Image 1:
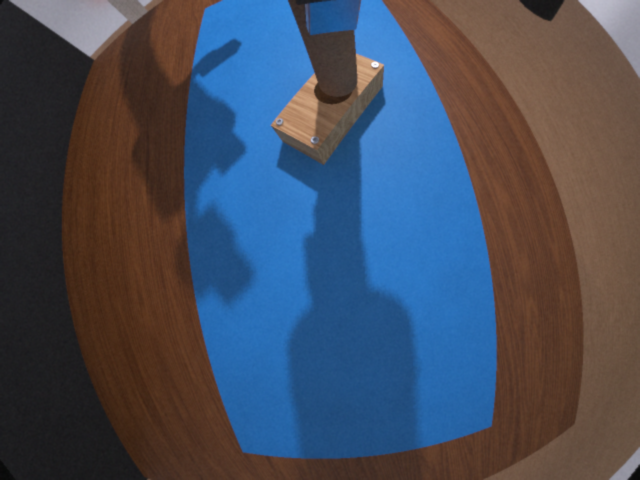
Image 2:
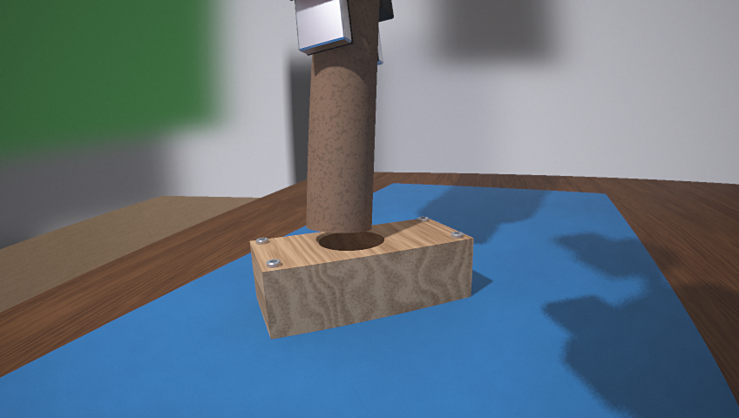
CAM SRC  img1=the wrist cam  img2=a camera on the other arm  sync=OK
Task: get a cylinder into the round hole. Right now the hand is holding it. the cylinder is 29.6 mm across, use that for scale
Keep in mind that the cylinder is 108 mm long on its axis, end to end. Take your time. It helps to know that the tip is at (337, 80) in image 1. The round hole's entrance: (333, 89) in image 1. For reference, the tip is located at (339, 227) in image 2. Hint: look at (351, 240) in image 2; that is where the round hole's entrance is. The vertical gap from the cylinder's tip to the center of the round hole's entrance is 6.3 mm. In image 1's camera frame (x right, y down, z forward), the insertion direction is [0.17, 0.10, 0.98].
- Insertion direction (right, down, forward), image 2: [0.03, 0.97, 0.22]
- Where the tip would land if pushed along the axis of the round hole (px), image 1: (338, 85)
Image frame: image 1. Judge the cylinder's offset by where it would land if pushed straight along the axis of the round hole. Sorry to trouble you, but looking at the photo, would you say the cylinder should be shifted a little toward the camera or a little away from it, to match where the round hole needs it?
toward
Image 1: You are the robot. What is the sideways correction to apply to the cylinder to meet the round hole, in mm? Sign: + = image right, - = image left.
-4.6 mm
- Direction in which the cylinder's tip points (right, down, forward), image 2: [-0.03, 0.99, 0.11]
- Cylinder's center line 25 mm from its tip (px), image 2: (340, 172)
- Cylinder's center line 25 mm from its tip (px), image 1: (334, 61)
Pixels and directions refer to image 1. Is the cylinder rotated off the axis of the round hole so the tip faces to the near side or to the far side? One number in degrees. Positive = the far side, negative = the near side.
+8
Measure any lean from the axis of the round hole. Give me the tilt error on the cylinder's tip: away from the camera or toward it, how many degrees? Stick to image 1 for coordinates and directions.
Away from the camera, 8°
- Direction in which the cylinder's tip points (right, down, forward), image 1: [0.16, -0.04, 0.99]
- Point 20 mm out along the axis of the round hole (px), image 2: (349, 197)
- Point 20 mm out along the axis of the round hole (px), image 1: (329, 72)
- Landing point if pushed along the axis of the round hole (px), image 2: (339, 240)
